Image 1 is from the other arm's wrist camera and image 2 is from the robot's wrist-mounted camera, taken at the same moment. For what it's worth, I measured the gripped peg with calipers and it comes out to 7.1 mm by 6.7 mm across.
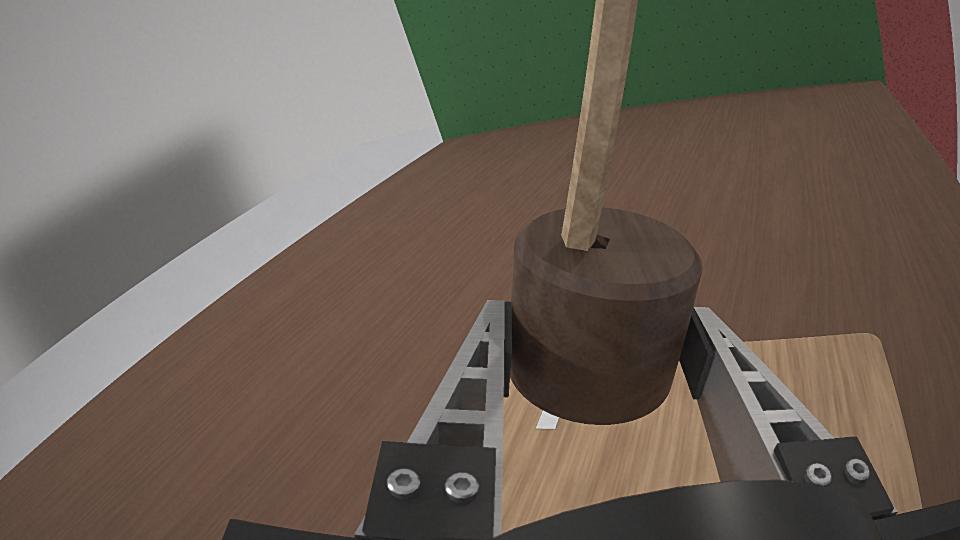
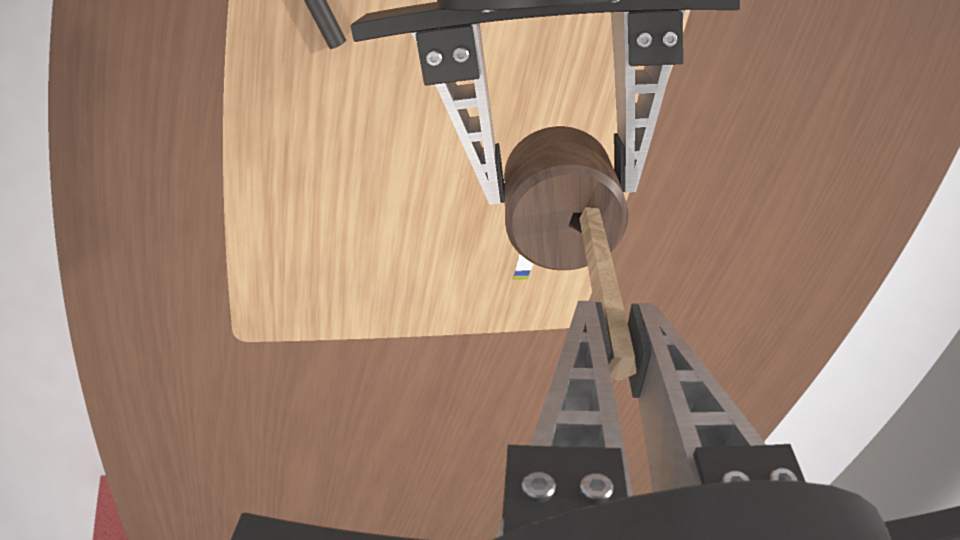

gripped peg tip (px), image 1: (577, 241)
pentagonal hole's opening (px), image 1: (591, 240)
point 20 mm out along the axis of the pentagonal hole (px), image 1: (602, 148)
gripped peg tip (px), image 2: (590, 216)
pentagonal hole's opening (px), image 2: (580, 221)
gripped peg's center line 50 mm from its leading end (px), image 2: (609, 304)
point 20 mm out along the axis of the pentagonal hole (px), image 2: (589, 258)
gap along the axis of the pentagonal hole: 0.5 mm
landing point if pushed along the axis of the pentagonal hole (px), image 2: (590, 215)
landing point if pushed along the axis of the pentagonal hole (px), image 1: (577, 244)

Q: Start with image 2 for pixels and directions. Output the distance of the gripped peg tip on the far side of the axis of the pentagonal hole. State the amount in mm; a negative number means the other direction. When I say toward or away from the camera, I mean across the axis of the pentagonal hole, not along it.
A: -1.4

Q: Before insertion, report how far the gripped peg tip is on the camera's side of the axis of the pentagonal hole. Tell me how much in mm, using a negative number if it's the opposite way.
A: 1.4

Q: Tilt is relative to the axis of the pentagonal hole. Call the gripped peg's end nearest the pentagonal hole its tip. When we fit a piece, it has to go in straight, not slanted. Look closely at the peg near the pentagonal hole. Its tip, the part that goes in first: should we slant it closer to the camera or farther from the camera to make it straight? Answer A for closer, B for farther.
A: A

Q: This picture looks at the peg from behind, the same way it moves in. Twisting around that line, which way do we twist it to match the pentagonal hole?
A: Counterclockwise.

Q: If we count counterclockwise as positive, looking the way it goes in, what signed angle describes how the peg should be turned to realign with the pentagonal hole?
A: 8°

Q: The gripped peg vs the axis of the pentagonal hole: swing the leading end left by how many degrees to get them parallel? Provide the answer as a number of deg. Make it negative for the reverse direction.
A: 1

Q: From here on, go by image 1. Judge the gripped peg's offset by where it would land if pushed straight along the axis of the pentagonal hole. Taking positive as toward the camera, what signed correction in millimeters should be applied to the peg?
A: -2.6 mm

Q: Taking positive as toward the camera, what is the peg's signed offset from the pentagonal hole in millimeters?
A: +2.6 mm
